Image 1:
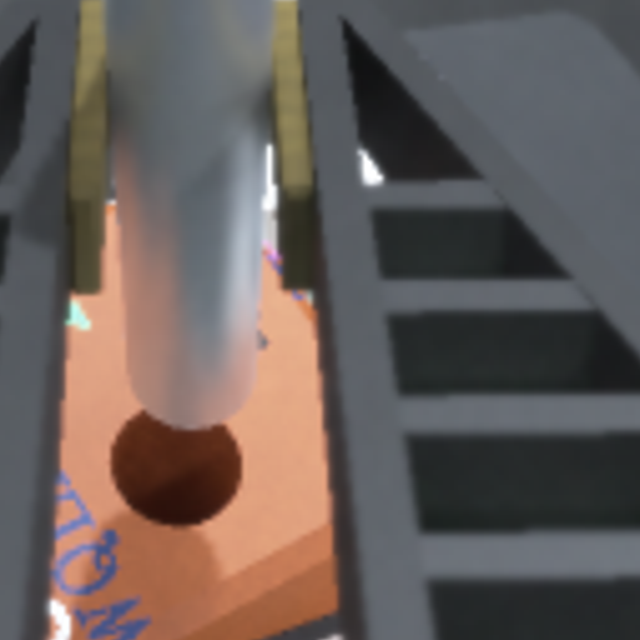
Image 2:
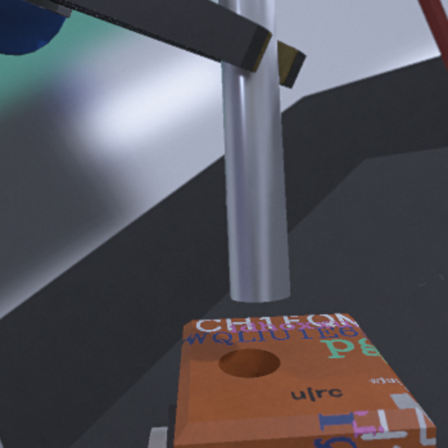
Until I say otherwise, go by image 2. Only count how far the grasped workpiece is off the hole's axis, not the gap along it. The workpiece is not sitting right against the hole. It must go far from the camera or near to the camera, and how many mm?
Far from the camera, by 1 mm.

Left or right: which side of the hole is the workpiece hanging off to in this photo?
right

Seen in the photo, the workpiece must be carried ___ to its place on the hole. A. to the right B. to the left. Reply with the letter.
B

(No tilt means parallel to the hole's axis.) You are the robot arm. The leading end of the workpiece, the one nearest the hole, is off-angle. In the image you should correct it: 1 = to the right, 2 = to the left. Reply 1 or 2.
2

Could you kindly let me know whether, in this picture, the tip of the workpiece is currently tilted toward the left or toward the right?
The tip is tilted toward the right.

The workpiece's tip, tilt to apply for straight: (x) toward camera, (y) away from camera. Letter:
y

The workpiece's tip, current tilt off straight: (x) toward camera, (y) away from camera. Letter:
x

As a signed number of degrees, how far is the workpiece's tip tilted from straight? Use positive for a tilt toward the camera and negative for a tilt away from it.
+8°
